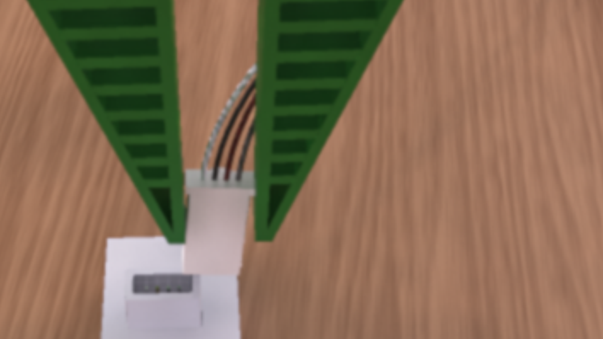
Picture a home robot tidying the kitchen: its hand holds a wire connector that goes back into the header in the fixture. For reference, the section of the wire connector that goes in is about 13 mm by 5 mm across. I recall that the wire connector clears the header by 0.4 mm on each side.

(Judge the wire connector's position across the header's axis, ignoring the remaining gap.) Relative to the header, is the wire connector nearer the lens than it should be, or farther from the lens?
Farther
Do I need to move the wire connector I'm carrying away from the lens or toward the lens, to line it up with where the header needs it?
I need to move it toward the lens.
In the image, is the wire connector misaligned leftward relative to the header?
No
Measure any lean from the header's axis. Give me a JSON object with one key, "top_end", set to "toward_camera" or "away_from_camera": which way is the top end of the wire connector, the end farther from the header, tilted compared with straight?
{"top_end": "away_from_camera"}
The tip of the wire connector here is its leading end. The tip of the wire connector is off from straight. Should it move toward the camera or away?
away
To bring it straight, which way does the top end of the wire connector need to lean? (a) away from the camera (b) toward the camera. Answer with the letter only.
b
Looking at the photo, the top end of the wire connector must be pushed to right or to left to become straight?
left
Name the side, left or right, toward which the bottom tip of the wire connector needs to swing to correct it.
right
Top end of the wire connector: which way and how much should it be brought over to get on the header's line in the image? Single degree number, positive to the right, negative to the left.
-6°
